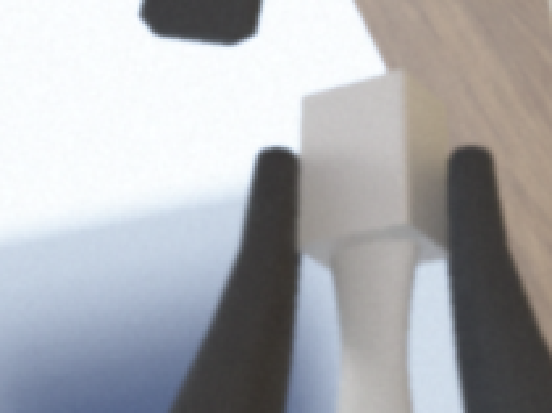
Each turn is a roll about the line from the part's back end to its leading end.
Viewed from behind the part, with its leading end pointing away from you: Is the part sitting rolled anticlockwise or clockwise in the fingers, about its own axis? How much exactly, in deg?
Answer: 29 degrees anticlockwise
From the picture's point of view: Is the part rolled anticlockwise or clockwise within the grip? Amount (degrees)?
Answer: 29 degrees anticlockwise
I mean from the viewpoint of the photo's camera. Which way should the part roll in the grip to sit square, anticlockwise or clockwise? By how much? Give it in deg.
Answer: 29 degrees clockwise
